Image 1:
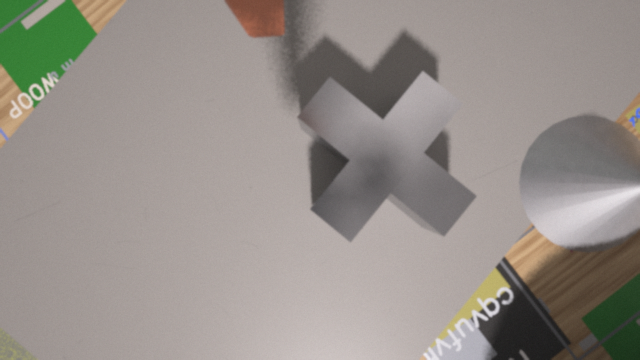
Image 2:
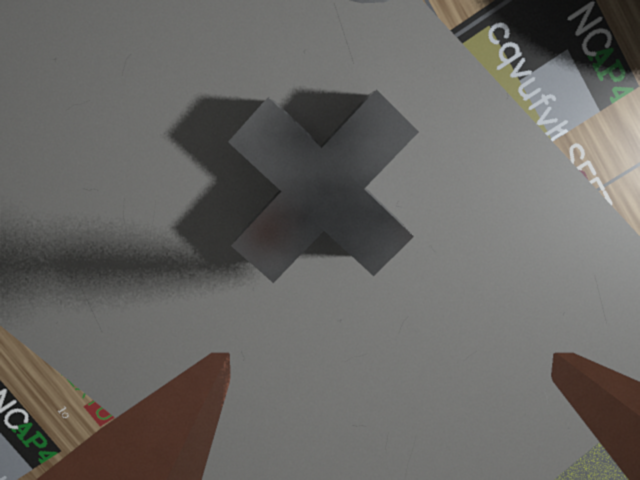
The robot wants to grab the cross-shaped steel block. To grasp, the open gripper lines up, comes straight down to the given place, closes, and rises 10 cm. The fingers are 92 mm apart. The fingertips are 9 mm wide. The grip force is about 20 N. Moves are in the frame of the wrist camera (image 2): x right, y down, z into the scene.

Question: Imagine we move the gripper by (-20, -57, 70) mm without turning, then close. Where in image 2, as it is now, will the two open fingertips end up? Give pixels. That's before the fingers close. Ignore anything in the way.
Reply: (211, 188) and (430, 188)

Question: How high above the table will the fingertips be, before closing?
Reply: 24 mm

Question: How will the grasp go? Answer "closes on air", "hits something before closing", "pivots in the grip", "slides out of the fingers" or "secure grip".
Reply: secure grip

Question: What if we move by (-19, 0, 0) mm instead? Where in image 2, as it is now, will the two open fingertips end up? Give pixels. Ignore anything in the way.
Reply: (165, 365) and (487, 364)

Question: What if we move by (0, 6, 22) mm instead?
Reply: (242, 366) and (521, 366)
